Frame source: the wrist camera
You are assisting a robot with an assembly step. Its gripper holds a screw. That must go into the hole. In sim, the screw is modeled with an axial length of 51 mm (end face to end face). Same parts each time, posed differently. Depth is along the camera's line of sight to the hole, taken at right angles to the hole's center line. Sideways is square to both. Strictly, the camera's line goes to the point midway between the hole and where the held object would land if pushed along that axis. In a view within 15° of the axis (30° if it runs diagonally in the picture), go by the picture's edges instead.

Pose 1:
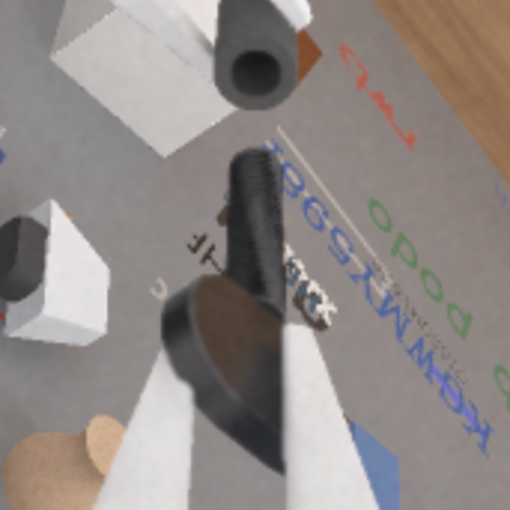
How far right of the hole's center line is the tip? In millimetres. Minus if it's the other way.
0
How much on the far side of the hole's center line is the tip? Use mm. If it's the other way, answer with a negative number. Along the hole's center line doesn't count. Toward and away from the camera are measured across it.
5
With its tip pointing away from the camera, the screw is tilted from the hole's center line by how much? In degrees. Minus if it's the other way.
-7
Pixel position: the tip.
[255, 167]
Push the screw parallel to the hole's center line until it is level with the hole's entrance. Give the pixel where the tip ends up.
[256, 100]
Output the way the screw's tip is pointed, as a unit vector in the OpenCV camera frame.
[0.01, -0.54, 0.84]

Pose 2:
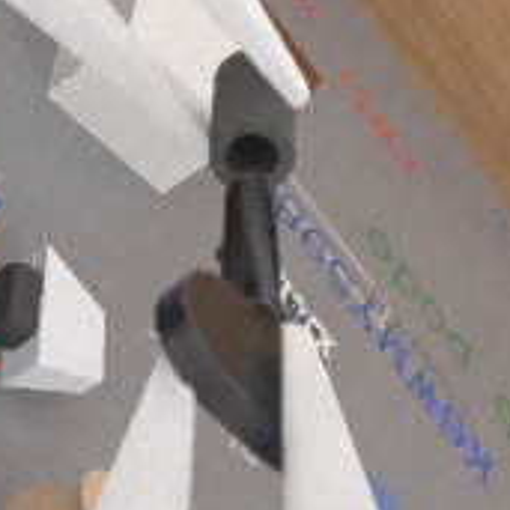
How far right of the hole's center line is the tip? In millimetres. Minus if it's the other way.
0
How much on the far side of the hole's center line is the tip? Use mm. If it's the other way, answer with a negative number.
0
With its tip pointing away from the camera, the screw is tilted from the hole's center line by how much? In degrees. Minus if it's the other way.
0
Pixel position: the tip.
[251, 194]
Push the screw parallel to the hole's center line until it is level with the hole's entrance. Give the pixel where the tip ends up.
[252, 157]
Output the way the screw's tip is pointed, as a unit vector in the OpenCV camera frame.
[0.01, -0.43, 0.90]

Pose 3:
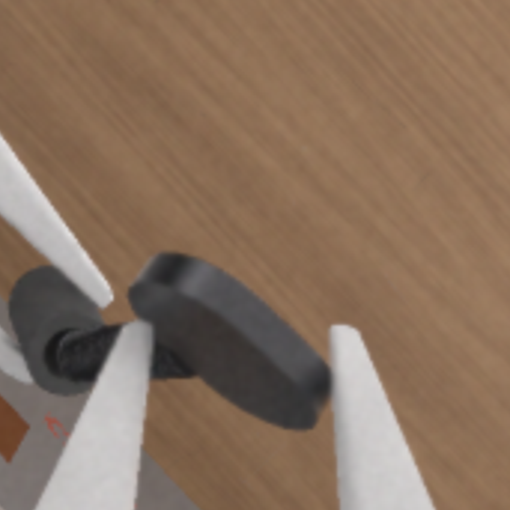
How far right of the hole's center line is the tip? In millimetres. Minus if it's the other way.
1
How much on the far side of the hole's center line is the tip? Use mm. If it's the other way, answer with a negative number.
-3
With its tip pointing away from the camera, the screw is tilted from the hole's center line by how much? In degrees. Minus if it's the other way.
12
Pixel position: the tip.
[81, 356]
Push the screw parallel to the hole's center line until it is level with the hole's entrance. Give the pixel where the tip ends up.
[70, 332]
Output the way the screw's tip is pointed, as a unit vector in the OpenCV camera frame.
[-0.53, 0.20, 0.83]

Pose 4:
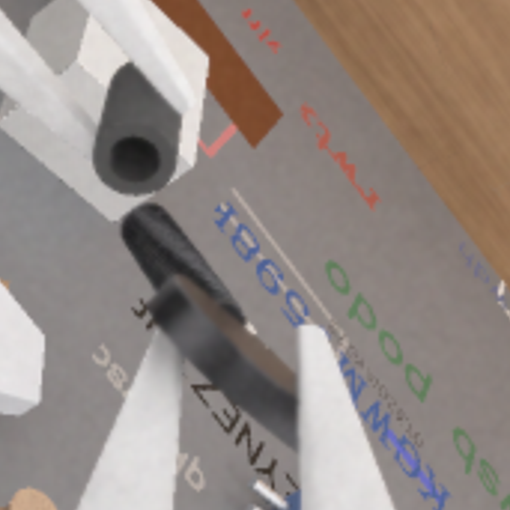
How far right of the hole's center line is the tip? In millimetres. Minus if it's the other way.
3
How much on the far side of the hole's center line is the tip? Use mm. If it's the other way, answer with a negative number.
0
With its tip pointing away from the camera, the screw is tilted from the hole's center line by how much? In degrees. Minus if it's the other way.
8
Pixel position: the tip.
[145, 226]
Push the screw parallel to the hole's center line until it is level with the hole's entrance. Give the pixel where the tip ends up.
[155, 165]
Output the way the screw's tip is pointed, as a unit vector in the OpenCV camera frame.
[-0.34, -0.31, 0.89]

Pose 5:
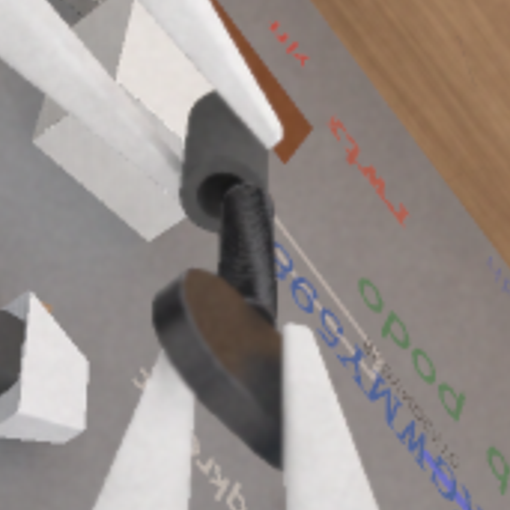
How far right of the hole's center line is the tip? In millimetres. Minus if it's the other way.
4
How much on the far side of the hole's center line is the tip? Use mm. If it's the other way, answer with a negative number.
-2
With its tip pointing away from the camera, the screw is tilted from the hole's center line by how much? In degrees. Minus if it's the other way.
1
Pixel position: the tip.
[247, 206]
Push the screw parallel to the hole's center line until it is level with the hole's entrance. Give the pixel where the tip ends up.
[247, 183]
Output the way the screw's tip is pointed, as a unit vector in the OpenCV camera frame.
[0.01, -0.38, 0.92]

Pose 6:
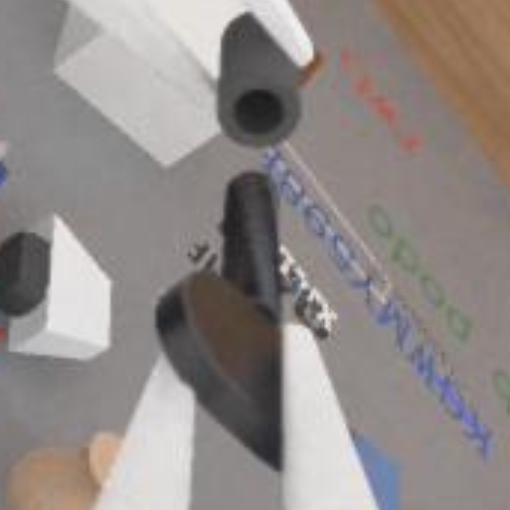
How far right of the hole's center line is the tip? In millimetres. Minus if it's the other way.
-1
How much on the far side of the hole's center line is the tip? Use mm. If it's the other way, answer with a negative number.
2
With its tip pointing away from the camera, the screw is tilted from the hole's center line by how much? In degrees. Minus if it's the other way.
0
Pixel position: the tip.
[251, 192]
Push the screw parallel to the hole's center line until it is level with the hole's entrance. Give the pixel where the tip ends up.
[252, 125]
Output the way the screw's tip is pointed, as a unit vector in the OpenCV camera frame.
[0.01, -0.44, 0.90]

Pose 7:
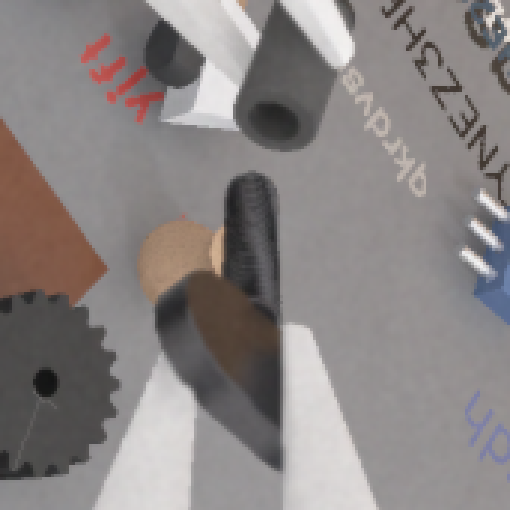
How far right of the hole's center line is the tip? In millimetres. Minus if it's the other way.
1
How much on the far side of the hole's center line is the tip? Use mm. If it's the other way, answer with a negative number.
2
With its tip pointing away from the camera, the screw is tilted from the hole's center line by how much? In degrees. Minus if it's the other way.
22
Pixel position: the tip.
[251, 194]
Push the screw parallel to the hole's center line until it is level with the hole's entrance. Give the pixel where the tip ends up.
[274, 131]
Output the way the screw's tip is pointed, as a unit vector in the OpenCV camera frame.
[0.01, -0.43, 0.90]

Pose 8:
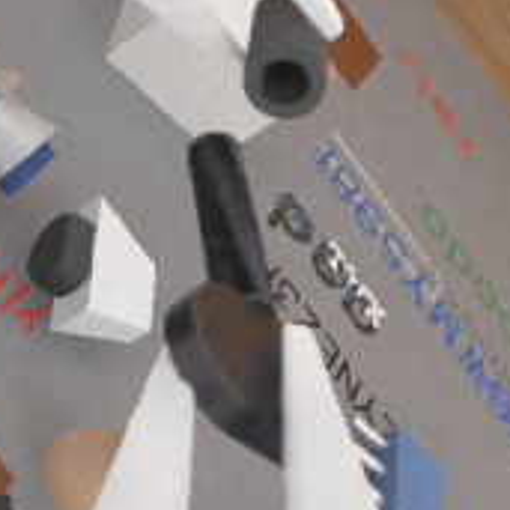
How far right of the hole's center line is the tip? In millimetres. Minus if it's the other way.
-9
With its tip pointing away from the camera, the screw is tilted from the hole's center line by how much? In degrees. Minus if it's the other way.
-11
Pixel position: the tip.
[213, 150]
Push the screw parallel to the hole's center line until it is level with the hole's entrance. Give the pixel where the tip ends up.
[227, 75]
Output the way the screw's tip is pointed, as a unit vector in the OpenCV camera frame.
[-0.15, -0.61, 0.78]
